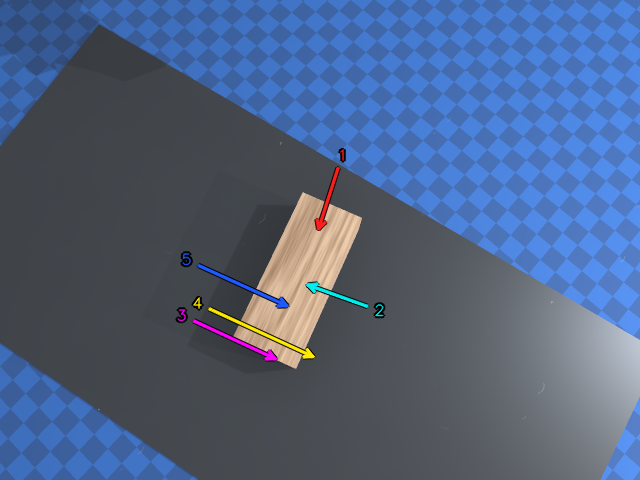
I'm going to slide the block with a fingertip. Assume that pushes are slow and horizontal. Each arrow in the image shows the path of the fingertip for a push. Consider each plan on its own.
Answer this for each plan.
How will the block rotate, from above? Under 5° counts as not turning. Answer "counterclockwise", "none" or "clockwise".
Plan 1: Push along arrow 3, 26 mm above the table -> counterclockwise
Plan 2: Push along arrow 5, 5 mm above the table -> counterclockwise
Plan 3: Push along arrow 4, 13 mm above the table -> counterclockwise
